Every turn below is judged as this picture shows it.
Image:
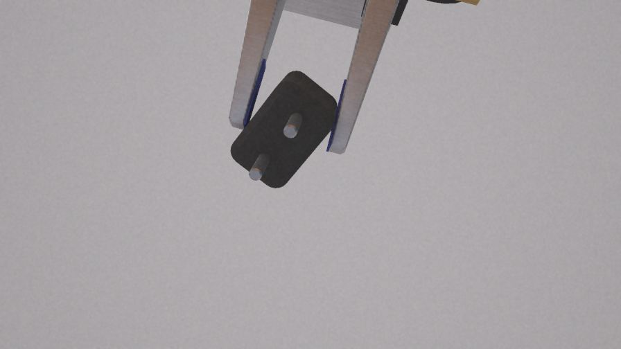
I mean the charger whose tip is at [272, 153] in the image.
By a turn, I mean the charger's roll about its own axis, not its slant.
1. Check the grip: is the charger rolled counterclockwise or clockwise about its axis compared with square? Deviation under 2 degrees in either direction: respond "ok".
clockwise
